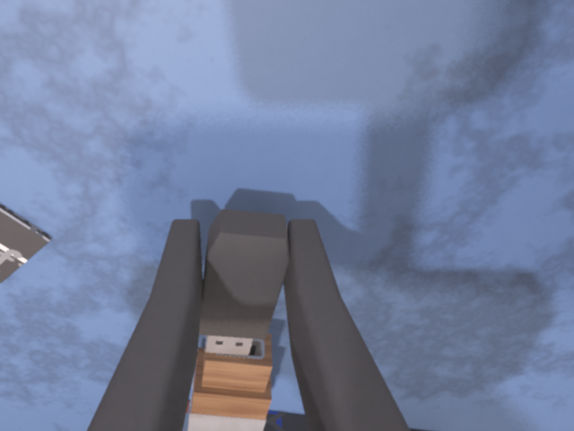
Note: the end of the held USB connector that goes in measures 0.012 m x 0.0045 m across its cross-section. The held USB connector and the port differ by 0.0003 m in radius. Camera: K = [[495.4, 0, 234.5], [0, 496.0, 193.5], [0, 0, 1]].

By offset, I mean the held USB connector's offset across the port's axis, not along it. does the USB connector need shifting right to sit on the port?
yes

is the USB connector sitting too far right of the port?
no

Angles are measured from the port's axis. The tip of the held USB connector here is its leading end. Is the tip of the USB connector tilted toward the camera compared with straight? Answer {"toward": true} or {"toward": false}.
{"toward": false}

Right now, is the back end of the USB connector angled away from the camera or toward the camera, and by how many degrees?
Toward the camera, 5.3 degrees

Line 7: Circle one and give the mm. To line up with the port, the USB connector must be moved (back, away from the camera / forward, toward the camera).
Back, away from the camera, 2 mm

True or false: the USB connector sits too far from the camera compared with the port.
False

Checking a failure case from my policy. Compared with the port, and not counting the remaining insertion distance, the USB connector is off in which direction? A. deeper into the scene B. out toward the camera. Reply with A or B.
B
